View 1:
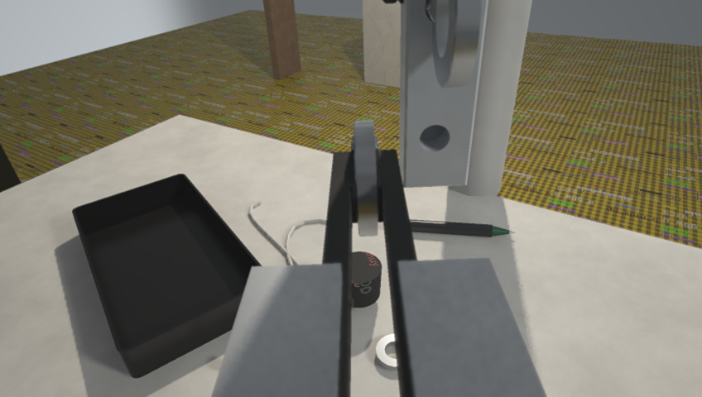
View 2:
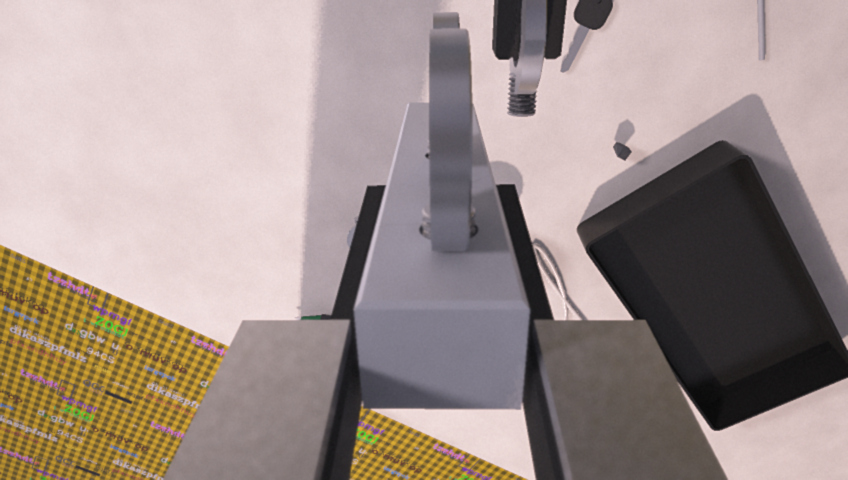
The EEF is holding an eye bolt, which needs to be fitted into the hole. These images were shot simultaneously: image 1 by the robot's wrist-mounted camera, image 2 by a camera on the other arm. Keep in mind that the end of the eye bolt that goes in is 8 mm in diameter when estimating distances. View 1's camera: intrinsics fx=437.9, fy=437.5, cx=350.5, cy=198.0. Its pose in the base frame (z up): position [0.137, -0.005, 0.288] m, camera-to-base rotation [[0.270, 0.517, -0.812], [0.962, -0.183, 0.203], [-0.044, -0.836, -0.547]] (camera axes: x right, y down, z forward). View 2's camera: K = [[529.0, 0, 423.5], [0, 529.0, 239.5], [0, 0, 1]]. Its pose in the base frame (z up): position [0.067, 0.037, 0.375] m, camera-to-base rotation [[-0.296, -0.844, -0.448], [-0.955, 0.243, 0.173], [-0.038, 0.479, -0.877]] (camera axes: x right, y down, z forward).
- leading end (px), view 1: [364, 141]
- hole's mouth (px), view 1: [434, 138]
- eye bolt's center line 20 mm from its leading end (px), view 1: [365, 177]
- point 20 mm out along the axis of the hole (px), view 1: [446, 174]
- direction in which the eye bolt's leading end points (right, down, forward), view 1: [0.00, -0.58, 0.81]
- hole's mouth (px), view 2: [444, 115]
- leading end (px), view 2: [521, 113]
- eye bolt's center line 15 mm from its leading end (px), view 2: [524, 55]
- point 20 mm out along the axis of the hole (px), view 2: [444, 37]
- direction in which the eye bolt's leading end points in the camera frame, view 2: [0.02, 0.90, 0.44]
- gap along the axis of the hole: 0 mm
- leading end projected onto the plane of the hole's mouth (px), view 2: [521, 114]
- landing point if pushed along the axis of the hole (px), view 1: [364, 140]
